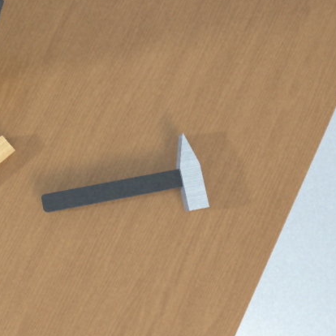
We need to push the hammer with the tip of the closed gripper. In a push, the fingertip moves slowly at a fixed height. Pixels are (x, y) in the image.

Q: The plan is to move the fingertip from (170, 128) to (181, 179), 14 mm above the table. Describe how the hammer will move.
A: It slides along with almost no turn.
